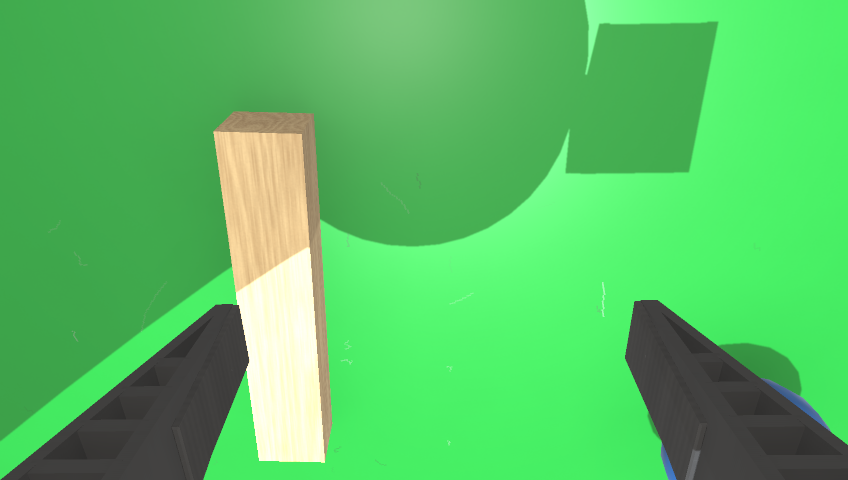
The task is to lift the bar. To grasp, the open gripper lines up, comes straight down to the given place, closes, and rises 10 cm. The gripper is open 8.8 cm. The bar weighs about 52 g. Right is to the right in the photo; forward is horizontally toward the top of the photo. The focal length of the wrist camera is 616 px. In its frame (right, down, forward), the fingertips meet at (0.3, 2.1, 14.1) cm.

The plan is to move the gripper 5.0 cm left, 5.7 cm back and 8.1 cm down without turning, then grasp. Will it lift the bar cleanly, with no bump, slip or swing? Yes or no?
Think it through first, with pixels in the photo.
Open fingertips: (192, 327) and (417, 325)
Their height above the table: 0.9 cm
Way in: clear.
The fingers overlap it by 1.3 cm from their tips.
Width at the pads: 2.7 cm
Once gripped, the pads press on it head-on.
Weight: about 52 g
Center of mass: (283, 304), 1.2 cm horizontally from the middle of where it's gripped
The pads can hold that.
Answer: Yes

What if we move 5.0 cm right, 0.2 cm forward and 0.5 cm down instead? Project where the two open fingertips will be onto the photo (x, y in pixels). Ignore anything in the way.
(462, 313) and (840, 309)

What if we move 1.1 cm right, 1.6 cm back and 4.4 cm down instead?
(325, 290) and (613, 287)

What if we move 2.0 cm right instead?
(332, 333) and (717, 329)

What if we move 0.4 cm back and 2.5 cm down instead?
(271, 288) and (600, 285)
